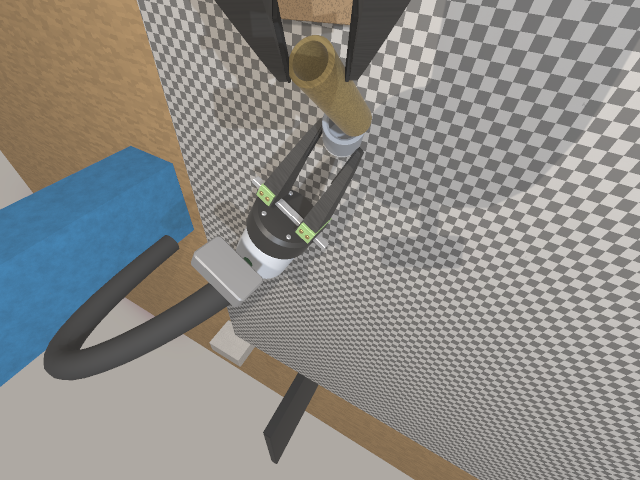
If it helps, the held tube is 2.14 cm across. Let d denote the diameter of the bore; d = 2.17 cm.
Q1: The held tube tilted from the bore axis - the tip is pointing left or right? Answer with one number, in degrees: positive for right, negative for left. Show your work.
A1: Tip at [355, 119]
50 mm back along its center line: [331, 88]
If it were straight, that would be at [365, 79]
The difference has a component of 32.3 px left
At about 2.02 px/mm, that's 32.3 / 2.02 = 16.0 mm
Its rear end leans asin(16.0 / 50) = 19° that way, so its tip points right
Final answer: 19
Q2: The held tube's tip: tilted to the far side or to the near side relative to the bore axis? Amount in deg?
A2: Far side, 7°
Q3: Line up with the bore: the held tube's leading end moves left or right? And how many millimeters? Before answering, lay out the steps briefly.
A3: Tip at [355, 119], bore at [344, 122]
Gap along the axis ≈ 6.3 mm
Pushed straight in, it lands at [354, 123]
Its miss has a component of 10.1 px right
Scale that way ≈ 1.49 px/mm
Offset = 10.1 / 1.49 = 6.8 mm
Final answer: Left, 6.8 mm
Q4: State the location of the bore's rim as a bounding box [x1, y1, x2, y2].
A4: [328, 106, 360, 138]
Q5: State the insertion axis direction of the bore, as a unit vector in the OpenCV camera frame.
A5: [0.02, 0.00, 1.00]
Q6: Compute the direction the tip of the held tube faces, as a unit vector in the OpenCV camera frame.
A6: [0.35, -0.05, 0.93]
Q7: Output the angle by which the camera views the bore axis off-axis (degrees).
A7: 21°
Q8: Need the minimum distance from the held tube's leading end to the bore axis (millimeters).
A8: 6.8 mm
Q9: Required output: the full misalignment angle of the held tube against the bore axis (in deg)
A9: 20°
